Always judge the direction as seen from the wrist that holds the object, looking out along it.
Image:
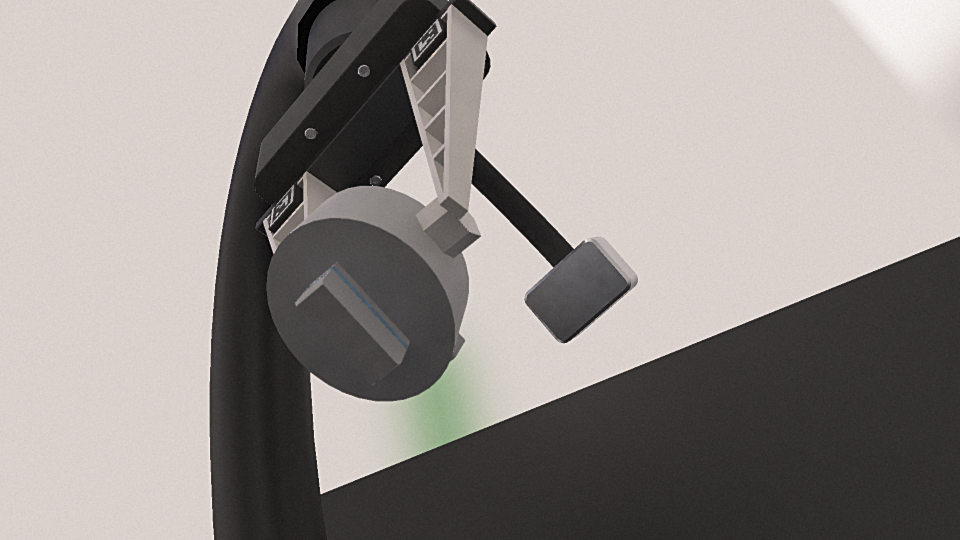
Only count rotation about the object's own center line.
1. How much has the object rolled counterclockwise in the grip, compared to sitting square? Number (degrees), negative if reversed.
6
